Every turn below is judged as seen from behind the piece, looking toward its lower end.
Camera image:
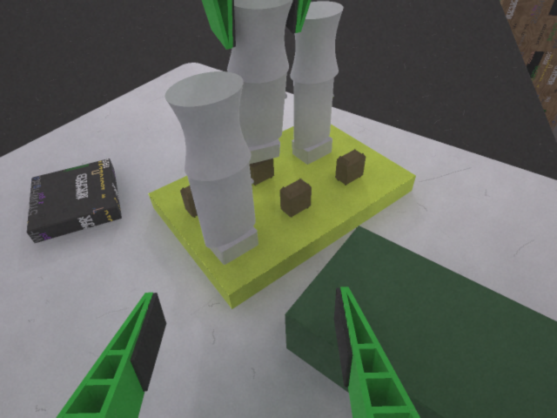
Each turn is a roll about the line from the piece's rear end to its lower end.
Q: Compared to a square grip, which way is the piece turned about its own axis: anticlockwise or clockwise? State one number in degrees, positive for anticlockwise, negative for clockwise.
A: -6

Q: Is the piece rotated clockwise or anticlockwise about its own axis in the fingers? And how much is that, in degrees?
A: 6 degrees clockwise
